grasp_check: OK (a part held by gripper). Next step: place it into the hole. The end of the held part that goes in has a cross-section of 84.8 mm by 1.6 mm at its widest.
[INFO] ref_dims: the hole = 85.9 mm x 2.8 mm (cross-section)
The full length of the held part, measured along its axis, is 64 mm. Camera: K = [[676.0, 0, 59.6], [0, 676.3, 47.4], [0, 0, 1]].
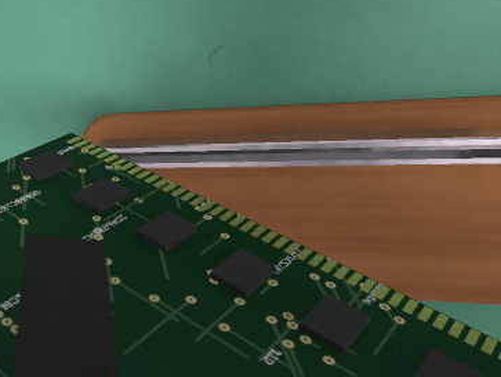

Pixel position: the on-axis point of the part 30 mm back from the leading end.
[144, 306]

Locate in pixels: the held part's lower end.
[251, 224]

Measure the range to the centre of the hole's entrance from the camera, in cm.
15.9 cm

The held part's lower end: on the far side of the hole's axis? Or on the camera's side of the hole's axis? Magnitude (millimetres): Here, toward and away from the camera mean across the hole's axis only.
far side, 1 mm

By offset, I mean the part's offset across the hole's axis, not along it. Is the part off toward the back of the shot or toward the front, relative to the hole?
Toward the back

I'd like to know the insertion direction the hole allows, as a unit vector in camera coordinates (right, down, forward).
[0.37, -0.16, 0.91]

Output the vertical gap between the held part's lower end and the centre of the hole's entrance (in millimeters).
38 mm

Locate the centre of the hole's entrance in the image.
[283, 155]

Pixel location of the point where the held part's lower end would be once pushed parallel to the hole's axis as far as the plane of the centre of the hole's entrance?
[270, 155]

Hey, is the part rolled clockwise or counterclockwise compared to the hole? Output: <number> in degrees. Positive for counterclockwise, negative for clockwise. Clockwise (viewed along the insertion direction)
-17

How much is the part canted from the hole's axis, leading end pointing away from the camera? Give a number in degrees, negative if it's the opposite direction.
-9

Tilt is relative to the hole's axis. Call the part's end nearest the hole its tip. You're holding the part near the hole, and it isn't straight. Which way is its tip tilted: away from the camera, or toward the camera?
toward

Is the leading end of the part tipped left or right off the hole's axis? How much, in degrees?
right, 21°

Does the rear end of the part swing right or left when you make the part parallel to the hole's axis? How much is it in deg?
right, 21°

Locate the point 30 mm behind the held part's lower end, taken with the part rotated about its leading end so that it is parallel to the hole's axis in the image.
[225, 315]

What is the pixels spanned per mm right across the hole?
4.8
